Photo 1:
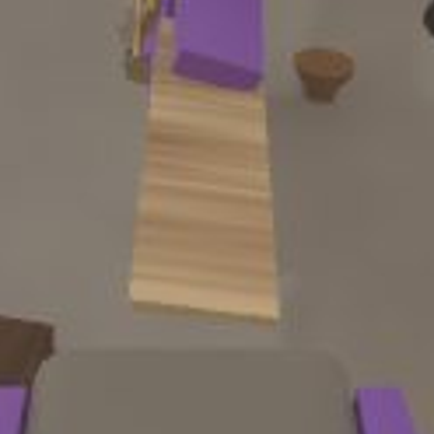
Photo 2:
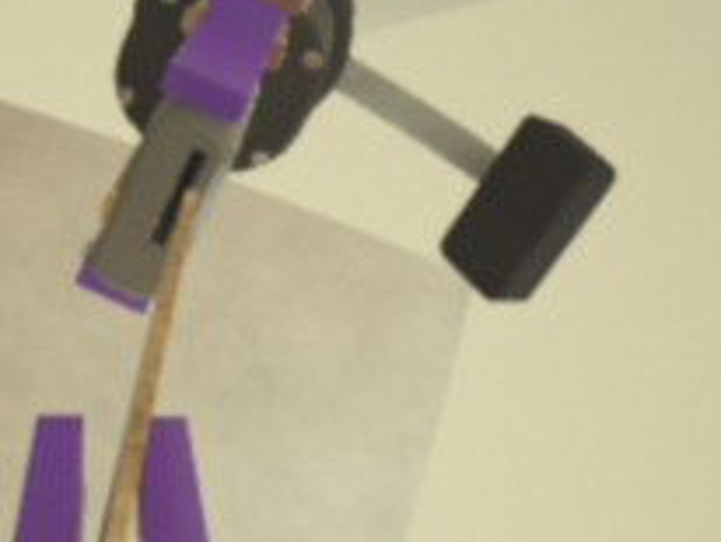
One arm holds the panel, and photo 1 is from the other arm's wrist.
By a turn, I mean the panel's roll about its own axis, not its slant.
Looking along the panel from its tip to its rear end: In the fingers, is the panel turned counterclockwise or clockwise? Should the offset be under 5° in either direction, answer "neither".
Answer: counterclockwise
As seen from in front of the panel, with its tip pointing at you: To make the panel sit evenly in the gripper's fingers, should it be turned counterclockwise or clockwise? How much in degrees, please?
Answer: clockwise, 12.0°
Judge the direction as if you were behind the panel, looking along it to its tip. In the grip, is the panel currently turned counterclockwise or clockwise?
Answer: clockwise
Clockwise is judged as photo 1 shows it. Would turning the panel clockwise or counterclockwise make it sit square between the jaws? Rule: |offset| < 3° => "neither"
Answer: clockwise
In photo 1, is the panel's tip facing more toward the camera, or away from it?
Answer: toward
